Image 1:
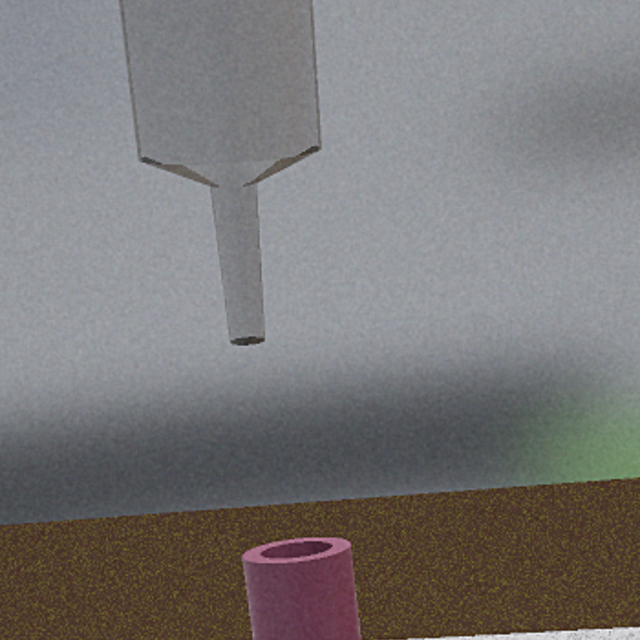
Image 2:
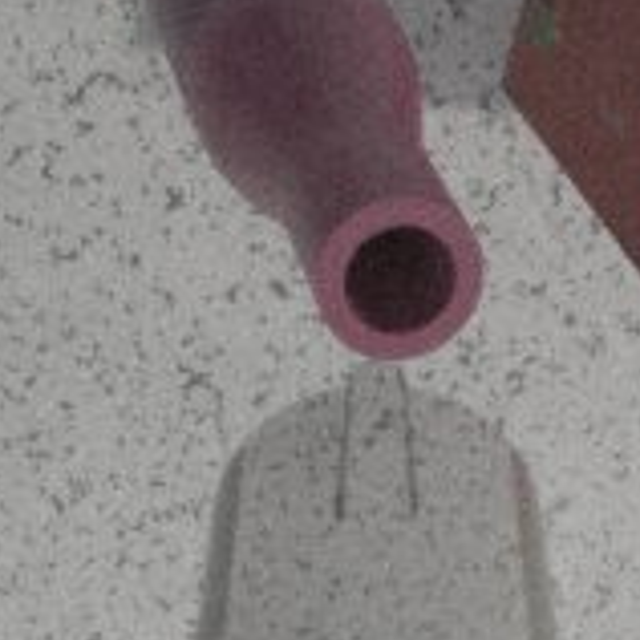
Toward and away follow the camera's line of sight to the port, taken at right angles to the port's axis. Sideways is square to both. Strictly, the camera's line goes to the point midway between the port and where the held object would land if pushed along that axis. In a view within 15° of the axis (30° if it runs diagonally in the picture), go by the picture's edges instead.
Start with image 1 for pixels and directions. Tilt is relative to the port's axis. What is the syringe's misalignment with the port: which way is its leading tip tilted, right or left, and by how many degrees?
Left, 2 degrees

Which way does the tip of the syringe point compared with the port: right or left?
Left

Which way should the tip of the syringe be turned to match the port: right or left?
Right

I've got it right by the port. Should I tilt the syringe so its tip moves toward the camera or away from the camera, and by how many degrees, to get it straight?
Tip toward the camera, 11°

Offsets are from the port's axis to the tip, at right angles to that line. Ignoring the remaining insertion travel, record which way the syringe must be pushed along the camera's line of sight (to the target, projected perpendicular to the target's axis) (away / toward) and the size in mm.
Away, 7 mm

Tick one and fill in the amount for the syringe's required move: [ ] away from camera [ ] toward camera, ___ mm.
Away from camera, 7 mm

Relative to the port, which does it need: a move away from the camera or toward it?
away

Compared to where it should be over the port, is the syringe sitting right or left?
left

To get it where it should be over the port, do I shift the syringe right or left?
right

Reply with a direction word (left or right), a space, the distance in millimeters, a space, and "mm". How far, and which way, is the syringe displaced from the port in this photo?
left 3 mm
